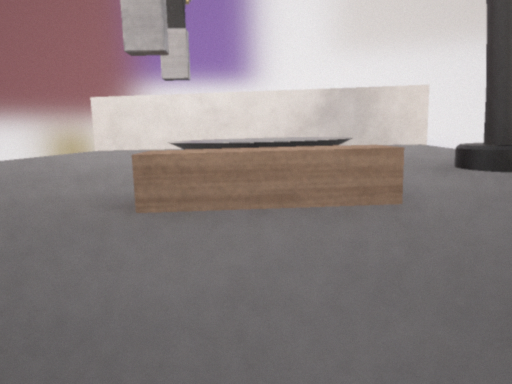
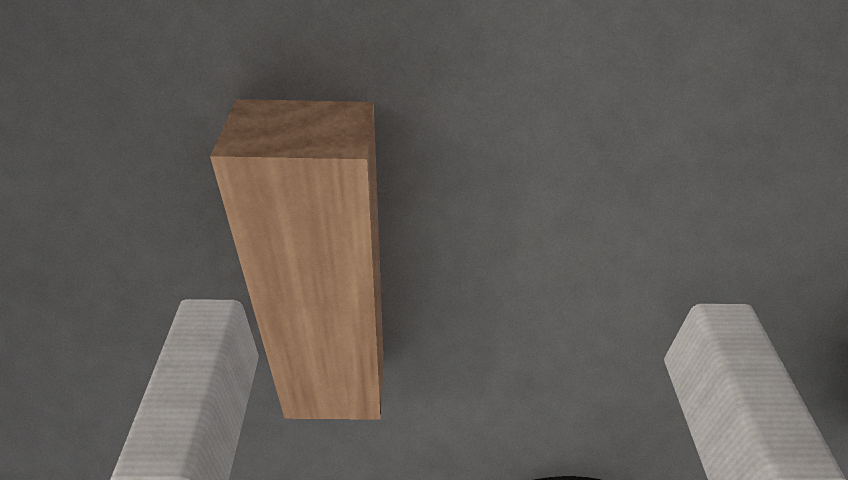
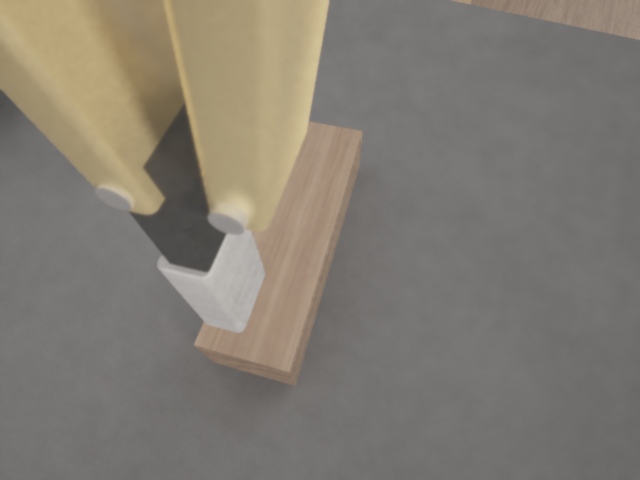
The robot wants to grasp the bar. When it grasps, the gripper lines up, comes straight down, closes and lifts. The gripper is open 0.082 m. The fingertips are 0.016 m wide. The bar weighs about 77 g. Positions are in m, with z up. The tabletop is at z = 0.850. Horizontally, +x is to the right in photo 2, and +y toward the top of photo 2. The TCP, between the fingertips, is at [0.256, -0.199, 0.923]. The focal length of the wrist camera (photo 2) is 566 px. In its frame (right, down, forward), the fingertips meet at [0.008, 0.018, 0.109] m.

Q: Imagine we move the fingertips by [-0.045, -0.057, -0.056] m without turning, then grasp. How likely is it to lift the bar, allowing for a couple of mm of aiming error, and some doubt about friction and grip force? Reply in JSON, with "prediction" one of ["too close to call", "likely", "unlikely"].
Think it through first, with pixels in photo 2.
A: Open fingertips: [187, 300] and [433, 302]
Their height above the table: 0.017 m
Way in: clear.
The fingers overlap it by 0.010 m from their tips.
Width at the pads: 0.037 m
Once gripped, the pads press on it head-on.
Weight: about 77 g
Center of mass: [321, 288], 0.002 m horizontally from the middle of where it's gripped
The pads can hold that.
Answer: {"prediction": "likely"}
